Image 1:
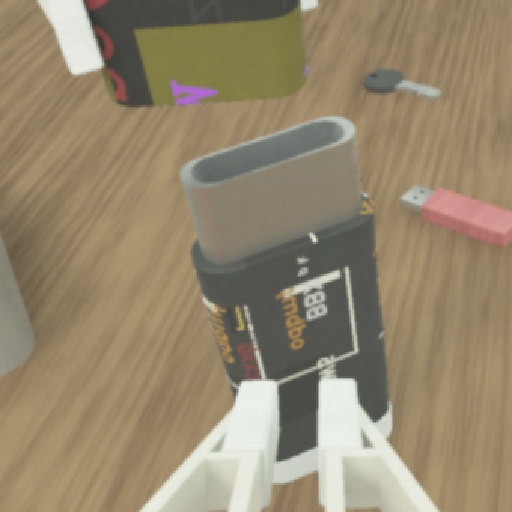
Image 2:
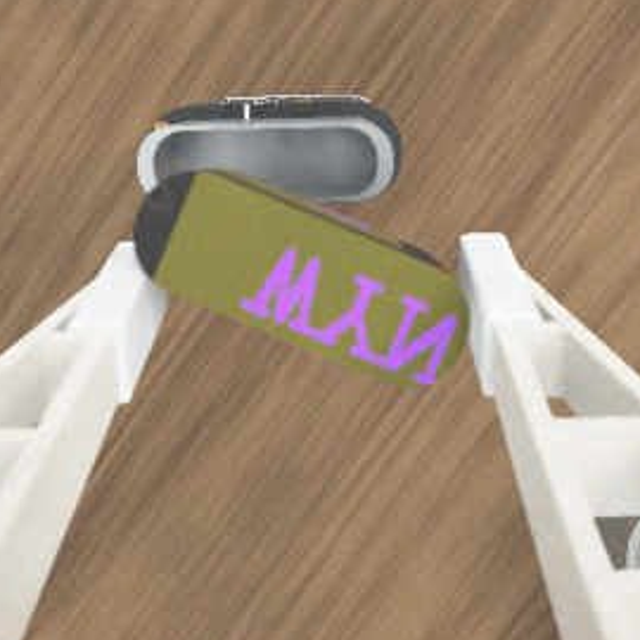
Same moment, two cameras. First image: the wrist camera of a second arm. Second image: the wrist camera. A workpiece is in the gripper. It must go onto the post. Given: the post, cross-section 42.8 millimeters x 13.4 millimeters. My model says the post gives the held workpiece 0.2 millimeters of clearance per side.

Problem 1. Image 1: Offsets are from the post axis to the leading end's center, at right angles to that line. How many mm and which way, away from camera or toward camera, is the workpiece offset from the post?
11.9 mm away from the camera.
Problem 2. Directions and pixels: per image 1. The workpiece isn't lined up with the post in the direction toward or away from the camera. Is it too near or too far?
Too far
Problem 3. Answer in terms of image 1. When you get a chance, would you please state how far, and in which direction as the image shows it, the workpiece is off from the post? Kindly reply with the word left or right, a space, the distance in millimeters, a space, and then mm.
left 10.5 mm
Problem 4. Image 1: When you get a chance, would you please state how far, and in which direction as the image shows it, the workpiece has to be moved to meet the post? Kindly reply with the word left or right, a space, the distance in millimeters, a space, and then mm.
right 10.5 mm
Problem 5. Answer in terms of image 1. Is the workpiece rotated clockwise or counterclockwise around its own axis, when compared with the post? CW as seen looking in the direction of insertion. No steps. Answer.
clockwise
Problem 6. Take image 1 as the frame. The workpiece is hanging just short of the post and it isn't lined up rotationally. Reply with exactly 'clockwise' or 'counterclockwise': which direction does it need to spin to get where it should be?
counterclockwise
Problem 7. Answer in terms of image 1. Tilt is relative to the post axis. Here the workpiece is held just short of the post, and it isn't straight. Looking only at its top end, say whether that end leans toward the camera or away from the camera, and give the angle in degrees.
Toward the camera, 4°
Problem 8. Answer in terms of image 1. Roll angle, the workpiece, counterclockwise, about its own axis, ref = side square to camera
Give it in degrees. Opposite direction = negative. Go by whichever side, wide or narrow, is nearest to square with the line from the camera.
-12
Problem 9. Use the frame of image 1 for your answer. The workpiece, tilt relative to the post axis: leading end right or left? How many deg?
left, 2°
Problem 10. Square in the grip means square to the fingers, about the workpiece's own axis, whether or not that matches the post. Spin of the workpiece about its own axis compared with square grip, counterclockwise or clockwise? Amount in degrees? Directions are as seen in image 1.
clockwise, 24°
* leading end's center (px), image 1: (208, 84)
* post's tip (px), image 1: (268, 150)
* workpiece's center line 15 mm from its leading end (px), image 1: (195, 20)
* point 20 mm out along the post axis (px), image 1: (253, 68)
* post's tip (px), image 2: (265, 163)
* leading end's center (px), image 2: (309, 259)
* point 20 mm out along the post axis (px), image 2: (255, 174)
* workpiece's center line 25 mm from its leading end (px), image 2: (302, 279)
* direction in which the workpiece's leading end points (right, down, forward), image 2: [0.01, -0.06, 1.00]
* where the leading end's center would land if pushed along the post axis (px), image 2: (312, 245)
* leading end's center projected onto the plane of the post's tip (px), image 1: (220, 134)
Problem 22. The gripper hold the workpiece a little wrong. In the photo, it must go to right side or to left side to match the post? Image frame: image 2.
Left side
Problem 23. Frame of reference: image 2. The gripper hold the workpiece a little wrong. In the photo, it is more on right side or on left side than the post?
Right side
